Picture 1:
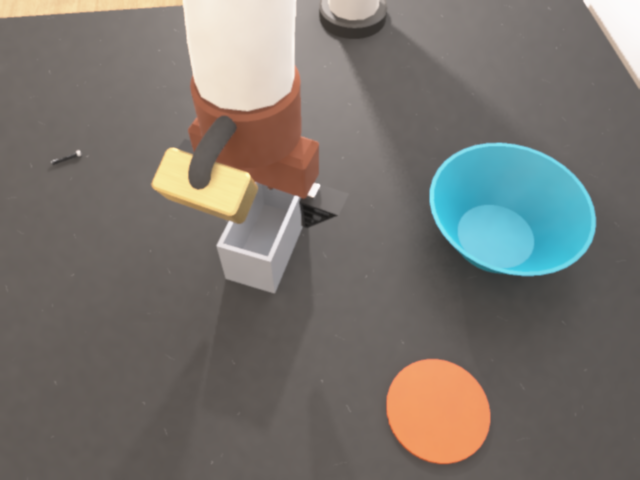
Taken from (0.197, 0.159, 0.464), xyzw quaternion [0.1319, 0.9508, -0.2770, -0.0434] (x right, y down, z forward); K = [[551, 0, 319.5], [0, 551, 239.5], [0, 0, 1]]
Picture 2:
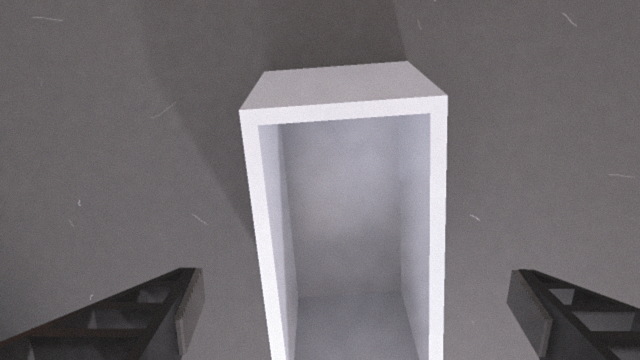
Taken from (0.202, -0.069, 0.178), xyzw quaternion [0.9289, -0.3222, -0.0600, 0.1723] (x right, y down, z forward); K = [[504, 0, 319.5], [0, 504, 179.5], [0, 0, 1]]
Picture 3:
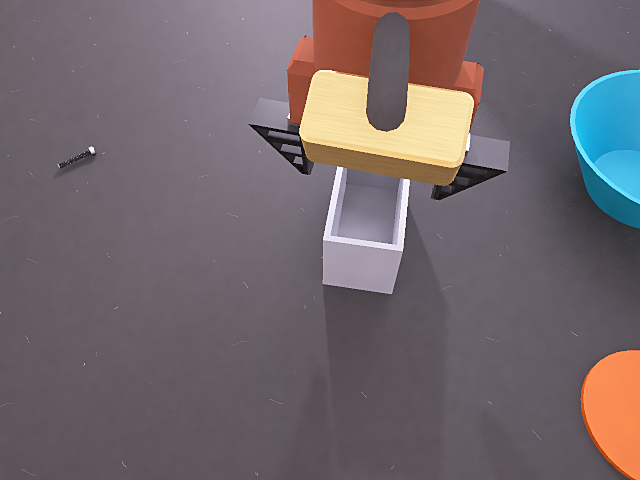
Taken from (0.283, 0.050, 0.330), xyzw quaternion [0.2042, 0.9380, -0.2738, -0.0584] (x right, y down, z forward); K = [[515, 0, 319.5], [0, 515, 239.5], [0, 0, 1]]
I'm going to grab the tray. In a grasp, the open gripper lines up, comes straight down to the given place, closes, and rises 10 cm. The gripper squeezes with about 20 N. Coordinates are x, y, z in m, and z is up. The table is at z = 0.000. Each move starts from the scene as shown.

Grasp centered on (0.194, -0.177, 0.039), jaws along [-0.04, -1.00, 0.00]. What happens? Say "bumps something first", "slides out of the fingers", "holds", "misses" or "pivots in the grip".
bumps something first

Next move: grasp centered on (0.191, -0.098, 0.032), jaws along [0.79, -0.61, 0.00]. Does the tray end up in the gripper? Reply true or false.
true

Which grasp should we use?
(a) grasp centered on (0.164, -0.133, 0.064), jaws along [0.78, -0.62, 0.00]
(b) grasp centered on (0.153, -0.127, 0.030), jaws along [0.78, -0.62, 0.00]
(b)

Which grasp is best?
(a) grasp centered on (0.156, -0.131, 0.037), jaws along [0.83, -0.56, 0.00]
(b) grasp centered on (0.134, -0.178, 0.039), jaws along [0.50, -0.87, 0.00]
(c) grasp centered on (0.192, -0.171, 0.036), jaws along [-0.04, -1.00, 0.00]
(a)

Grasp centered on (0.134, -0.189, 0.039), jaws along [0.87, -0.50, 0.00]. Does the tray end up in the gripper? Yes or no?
No

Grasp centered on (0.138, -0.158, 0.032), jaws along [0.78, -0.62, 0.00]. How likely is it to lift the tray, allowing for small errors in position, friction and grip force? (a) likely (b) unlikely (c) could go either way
a
